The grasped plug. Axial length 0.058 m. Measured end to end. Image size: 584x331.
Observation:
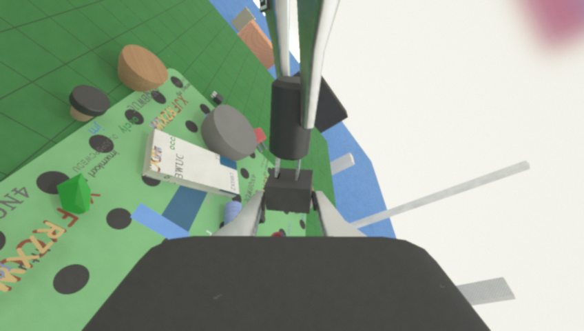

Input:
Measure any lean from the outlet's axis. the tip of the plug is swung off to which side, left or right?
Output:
left
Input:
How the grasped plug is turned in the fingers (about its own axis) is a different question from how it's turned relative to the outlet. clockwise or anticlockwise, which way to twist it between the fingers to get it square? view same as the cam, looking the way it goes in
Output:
anticlockwise
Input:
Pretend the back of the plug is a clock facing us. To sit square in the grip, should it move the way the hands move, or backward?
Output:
It should move backward, 28°.
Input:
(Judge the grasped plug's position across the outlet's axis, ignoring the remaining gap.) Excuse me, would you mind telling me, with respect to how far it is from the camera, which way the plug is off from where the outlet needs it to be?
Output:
Too near the camera
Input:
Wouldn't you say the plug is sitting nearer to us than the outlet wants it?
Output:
Yes
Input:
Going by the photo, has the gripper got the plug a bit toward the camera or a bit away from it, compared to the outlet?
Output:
A bit toward the camera, 2.4 mm.
